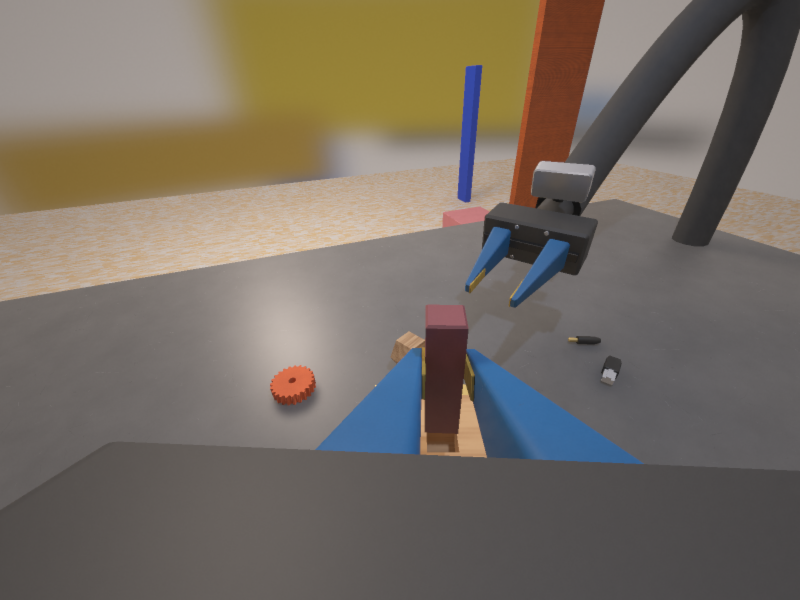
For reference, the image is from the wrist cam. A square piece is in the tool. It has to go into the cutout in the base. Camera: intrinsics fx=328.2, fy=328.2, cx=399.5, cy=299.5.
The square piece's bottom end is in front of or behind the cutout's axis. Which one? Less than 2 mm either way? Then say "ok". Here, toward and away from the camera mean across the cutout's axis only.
in front
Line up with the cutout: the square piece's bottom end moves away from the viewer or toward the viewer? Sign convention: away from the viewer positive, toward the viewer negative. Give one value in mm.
4.9
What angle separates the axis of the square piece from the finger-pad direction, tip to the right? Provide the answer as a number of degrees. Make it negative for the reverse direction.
0.0
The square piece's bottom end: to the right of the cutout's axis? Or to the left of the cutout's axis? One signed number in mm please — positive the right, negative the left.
-1.5
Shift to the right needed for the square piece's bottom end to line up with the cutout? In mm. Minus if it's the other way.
1.5
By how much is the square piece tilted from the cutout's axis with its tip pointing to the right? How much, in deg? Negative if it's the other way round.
0.3
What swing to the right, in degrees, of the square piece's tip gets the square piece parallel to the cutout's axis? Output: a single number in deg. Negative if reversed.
-0.3
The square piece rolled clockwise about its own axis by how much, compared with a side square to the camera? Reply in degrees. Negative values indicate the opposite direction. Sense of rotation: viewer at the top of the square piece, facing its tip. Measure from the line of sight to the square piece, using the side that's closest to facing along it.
-4.6
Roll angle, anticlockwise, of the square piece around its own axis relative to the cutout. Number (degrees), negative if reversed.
-2.4
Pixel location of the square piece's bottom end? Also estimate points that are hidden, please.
(440, 420)
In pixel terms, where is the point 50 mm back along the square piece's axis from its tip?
(444, 351)
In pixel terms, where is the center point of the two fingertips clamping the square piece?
(443, 357)
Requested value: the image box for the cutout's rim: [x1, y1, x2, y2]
[425, 424, 459, 452]
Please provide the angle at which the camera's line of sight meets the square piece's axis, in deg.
37.9 deg
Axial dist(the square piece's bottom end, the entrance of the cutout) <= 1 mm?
no
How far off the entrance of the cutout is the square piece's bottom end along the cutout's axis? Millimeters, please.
23.0 mm
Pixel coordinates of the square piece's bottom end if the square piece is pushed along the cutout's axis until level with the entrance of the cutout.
(439, 445)
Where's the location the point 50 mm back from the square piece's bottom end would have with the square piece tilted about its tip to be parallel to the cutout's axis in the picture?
(444, 352)
